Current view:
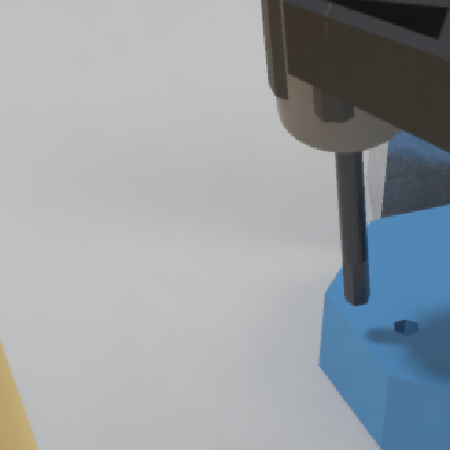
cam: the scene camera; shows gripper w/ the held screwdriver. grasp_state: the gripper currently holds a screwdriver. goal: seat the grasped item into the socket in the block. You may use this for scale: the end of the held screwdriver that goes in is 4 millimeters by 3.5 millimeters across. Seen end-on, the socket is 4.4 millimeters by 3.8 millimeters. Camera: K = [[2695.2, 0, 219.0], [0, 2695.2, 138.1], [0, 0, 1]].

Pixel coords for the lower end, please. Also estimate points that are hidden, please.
(357, 297)
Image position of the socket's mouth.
(406, 327)
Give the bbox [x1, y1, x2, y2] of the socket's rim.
[393, 319, 419, 335]
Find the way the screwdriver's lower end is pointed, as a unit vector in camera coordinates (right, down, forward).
[0.08, 0.68, 0.73]
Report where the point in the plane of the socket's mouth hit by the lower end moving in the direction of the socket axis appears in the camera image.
(353, 341)
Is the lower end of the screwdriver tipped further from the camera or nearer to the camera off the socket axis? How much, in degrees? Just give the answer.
Further, 16°
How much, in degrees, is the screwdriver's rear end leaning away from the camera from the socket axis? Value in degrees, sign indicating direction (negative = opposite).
-16
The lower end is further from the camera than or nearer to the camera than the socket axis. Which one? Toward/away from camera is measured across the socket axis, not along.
Nearer
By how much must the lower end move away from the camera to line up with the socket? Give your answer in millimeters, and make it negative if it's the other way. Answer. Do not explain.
5.1
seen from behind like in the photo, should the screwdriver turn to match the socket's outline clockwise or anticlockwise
anticlockwise
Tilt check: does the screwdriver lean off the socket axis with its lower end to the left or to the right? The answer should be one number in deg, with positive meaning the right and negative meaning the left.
6
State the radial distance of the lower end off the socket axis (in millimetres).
9.4 mm
